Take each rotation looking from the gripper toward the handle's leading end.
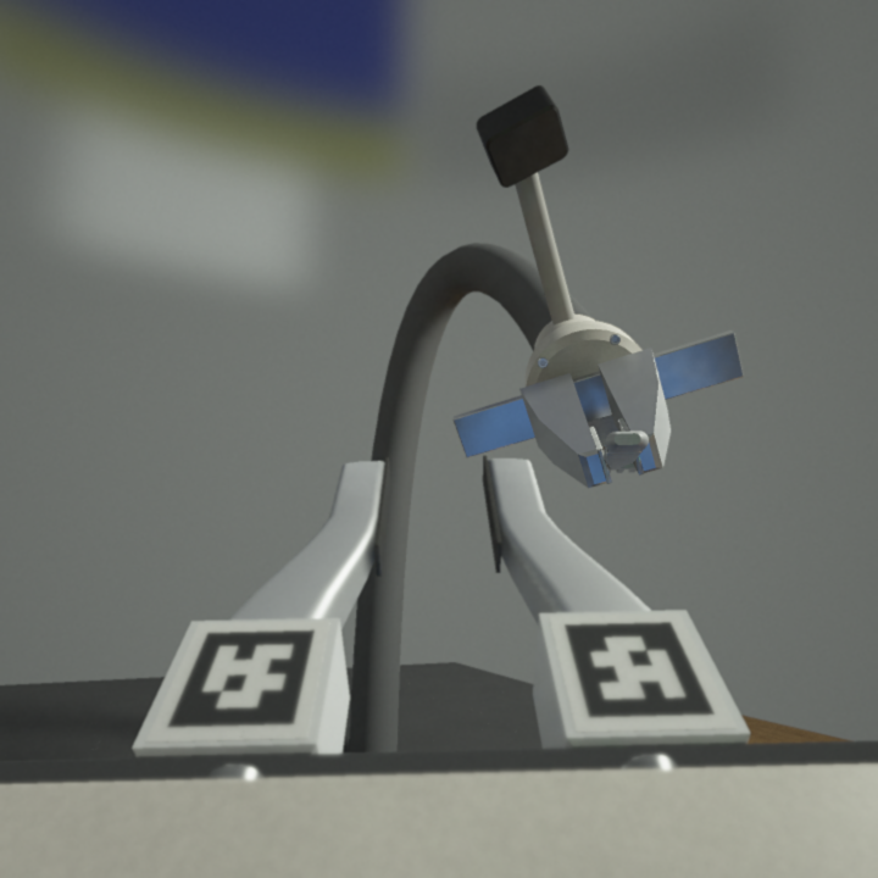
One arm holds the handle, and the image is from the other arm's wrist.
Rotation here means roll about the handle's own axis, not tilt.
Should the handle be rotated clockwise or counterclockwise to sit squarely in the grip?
Clockwise
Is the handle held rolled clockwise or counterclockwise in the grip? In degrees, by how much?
Counterclockwise, 14°
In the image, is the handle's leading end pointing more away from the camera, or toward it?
Toward
